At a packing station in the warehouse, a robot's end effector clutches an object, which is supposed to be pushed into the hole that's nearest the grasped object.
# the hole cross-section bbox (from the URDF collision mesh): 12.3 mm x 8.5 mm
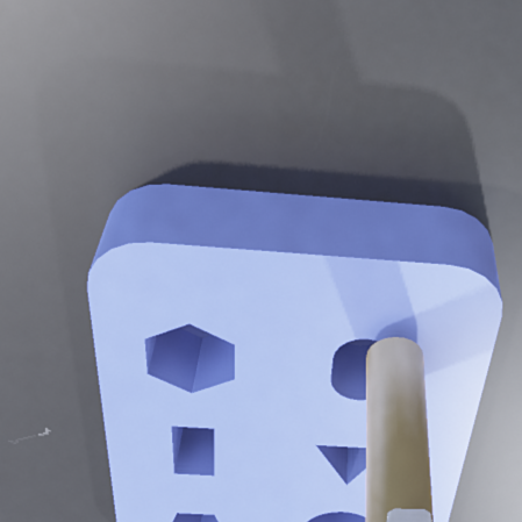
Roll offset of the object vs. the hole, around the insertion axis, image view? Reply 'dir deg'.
ccw 7
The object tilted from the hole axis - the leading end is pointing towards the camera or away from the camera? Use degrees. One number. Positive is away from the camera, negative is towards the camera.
0
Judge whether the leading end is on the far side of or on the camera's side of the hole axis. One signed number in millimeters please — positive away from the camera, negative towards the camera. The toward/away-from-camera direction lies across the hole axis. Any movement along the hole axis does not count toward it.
-2.9
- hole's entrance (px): (362, 370)
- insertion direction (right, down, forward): [-0.03, -0.64, 0.77]
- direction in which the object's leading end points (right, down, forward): [-0.03, -0.64, 0.77]
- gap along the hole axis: 2.2 mm
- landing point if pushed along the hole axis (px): (394, 355)
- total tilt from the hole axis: 0°
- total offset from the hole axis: 5.2 mm
